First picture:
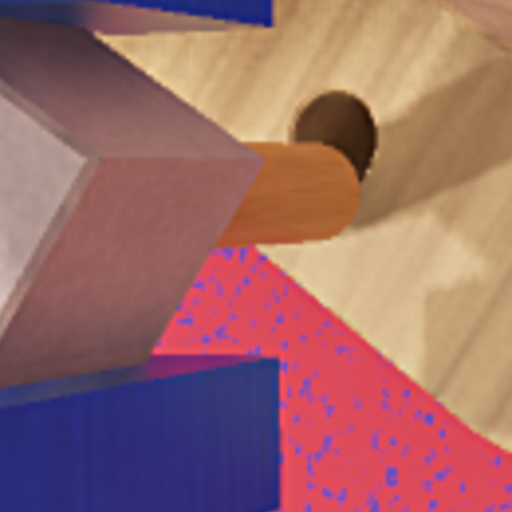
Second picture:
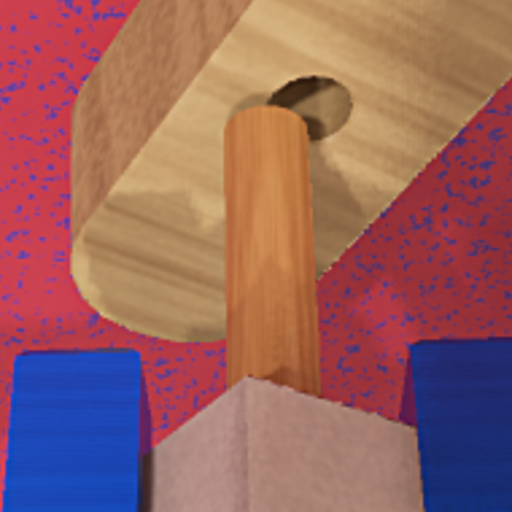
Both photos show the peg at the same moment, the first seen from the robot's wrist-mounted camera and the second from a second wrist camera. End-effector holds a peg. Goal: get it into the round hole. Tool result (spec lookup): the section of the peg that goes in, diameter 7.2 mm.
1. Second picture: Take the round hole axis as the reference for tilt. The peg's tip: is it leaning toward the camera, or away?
toward
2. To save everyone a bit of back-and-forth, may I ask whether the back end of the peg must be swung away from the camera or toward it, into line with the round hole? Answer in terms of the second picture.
Toward
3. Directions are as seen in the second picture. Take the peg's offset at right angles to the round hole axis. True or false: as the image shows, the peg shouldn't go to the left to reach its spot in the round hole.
True
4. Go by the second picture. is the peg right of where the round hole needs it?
no
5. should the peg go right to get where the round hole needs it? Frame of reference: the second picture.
yes
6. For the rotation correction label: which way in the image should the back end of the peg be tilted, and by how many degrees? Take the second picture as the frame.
Right, 5°
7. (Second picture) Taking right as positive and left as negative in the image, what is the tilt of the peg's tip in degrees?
5°
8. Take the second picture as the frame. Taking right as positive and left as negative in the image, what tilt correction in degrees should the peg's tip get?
-5°
